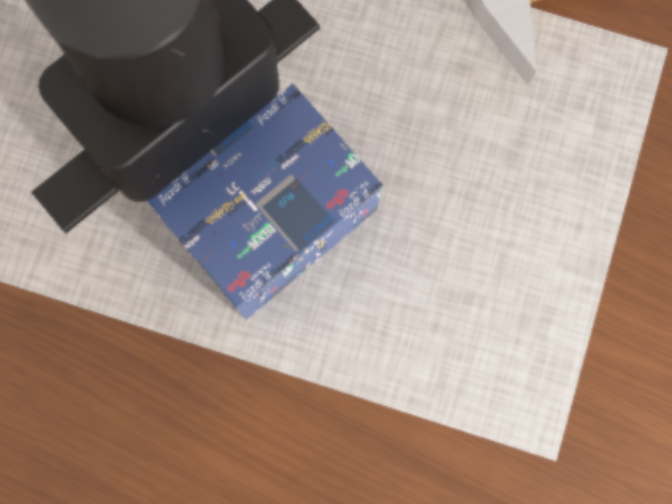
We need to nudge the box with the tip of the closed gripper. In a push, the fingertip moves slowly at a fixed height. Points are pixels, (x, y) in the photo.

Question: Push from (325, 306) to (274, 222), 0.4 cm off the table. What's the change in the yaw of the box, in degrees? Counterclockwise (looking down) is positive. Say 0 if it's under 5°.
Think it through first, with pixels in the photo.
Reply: In the photo, it goes mostly up.
The center of mass is at (268, 205). Projected to the push's height, it's at (271, 215).
The push's line passes through the center of mass.
Pushing up, through the center of mass, slides it with almost no turn.
Answer: 0
